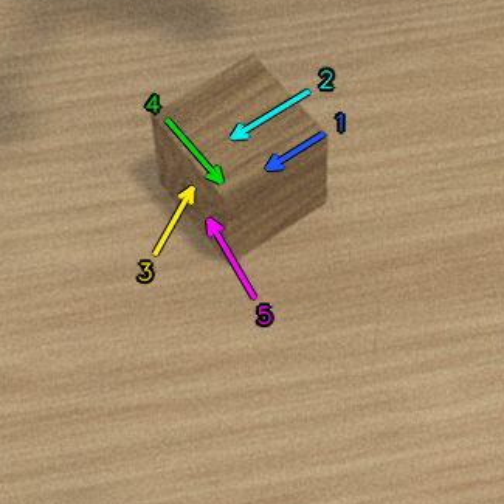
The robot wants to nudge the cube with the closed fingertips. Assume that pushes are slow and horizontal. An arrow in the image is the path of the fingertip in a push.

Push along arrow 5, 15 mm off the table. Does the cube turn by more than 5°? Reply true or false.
true

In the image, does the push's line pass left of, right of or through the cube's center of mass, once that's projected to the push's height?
Left of it

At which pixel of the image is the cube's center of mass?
(241, 159)

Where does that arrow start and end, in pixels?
From (253, 297) to (209, 220)
